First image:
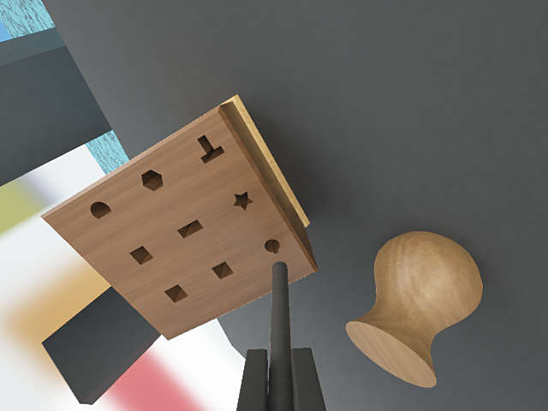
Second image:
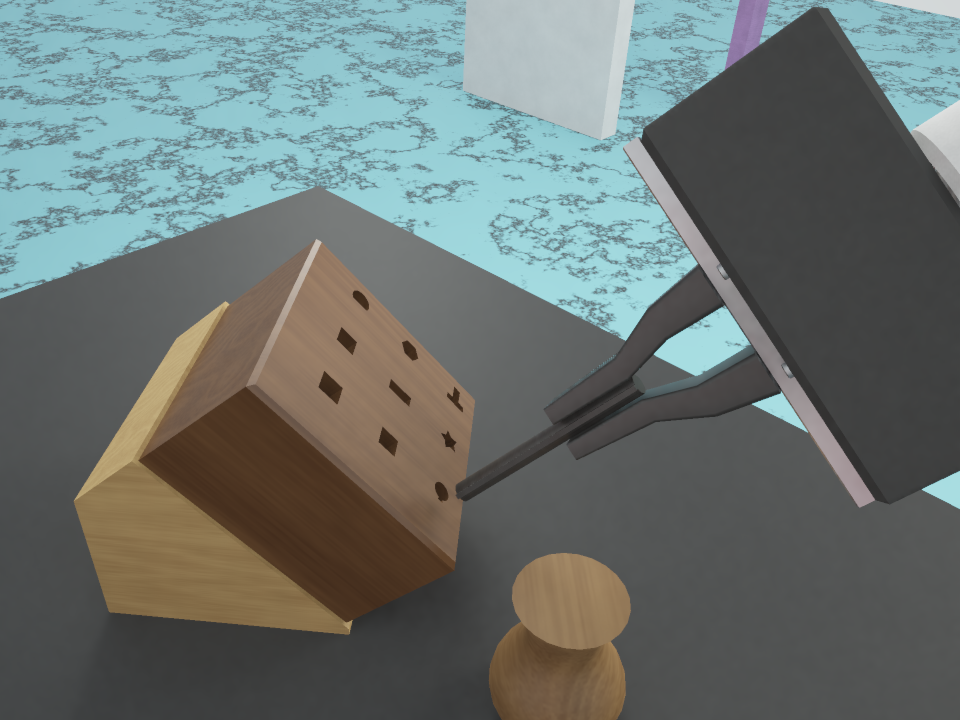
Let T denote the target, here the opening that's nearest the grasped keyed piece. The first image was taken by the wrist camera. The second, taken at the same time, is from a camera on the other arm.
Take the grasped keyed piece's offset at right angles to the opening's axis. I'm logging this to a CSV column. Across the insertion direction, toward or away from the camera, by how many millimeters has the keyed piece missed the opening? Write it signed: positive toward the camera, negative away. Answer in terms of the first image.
-5.8
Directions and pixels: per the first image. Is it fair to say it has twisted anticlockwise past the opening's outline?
No
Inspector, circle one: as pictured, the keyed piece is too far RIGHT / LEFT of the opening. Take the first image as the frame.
Right
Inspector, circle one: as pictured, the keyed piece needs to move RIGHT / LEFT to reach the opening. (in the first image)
Left
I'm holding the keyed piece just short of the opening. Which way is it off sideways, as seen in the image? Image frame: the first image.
Right.
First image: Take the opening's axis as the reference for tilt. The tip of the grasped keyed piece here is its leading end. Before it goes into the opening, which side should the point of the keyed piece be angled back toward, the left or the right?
It should be angled back toward the left.
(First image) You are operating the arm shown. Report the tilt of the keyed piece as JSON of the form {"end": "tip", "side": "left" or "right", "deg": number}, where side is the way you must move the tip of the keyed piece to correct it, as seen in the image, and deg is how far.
{"end": "tip", "side": "left", "deg": 4}
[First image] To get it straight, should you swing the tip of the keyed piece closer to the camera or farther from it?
farther
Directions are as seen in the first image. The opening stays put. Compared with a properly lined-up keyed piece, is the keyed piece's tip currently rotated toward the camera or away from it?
The tip is rotated 3° toward the camera.
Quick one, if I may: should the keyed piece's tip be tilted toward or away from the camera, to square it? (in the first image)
Away
